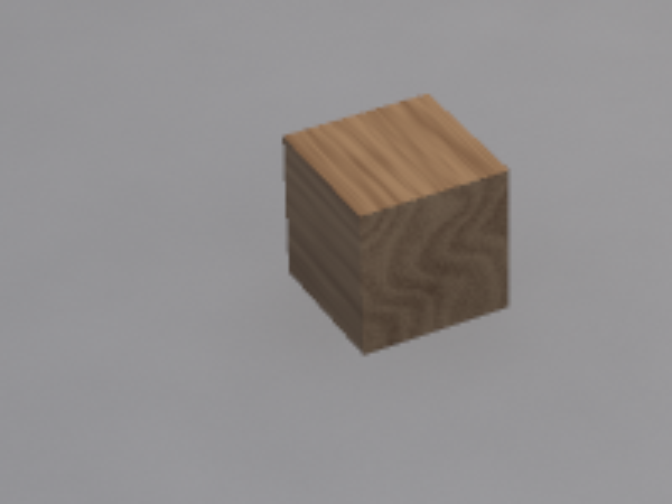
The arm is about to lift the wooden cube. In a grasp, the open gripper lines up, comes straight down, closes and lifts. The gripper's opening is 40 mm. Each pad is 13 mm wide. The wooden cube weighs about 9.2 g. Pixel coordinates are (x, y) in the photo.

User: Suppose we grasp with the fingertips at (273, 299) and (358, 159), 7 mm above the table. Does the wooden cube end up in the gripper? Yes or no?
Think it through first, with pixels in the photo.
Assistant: Way in: clear.
The fingers overlap it by 18 mm from their tips.
They meet a corner or a slope.
That's too steep for friction to hold.
Answer: No
